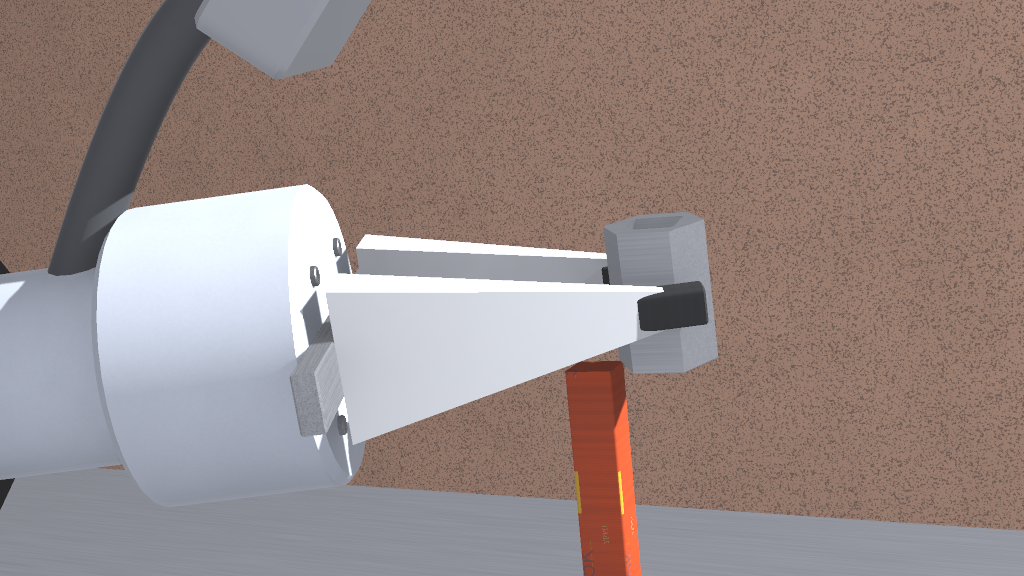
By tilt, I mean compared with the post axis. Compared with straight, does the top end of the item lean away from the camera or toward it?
toward
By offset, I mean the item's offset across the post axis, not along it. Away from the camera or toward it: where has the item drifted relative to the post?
Toward it
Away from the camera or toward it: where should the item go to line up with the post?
Away from it
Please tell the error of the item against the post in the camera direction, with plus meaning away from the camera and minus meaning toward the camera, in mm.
-6.1 mm
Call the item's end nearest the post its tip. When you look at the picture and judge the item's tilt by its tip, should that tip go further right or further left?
The tip should go further left.
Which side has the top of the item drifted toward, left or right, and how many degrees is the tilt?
Left, 2°
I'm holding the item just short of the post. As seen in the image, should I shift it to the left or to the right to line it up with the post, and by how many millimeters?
To the left, 19.3 mm
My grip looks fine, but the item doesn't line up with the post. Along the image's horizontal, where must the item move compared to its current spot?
To the left of it.
